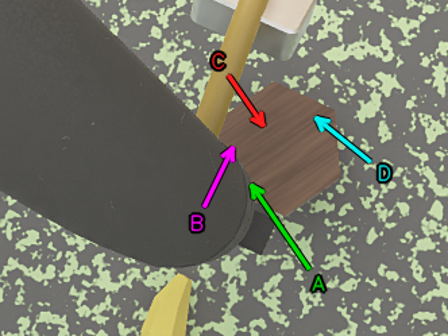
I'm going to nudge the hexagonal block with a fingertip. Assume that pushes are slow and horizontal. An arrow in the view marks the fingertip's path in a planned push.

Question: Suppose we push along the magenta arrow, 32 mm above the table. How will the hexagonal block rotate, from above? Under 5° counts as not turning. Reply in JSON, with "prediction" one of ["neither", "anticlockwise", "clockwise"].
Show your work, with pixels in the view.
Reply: The push goes from (204, 206) to (232, 148).
In the view, it goes mostly up.
The center of mass is at (280, 150).
The push's line passes left of the center of mass.
Pushing up, left of the center of mass, turns it clockwise.
Answer: {"prediction": "clockwise"}
